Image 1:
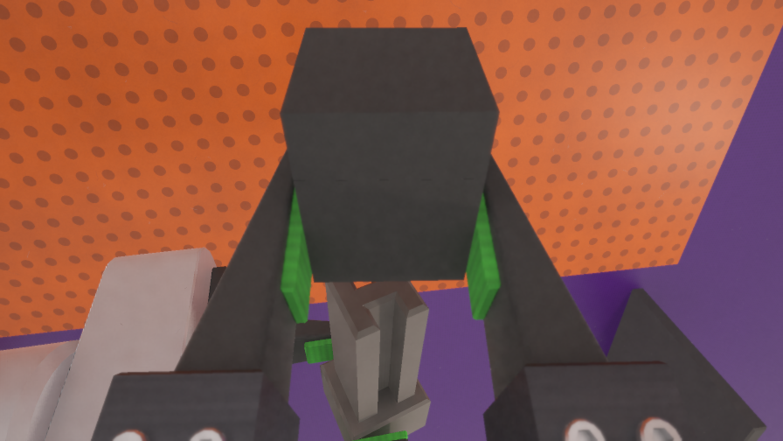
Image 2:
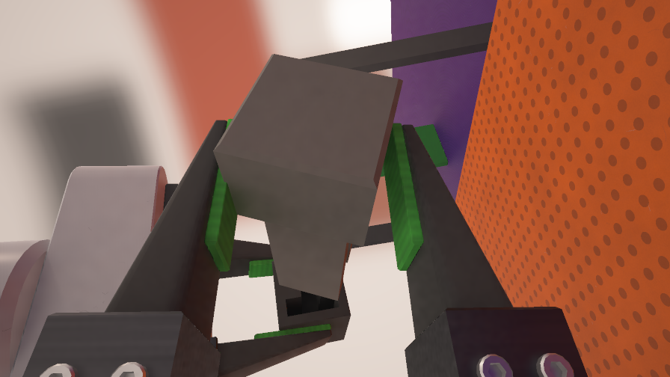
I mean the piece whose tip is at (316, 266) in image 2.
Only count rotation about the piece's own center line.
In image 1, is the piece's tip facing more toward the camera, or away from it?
Toward
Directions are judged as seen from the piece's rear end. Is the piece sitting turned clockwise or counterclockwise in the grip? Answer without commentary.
Clockwise
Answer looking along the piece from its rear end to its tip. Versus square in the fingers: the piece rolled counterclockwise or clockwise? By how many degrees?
16 degrees clockwise
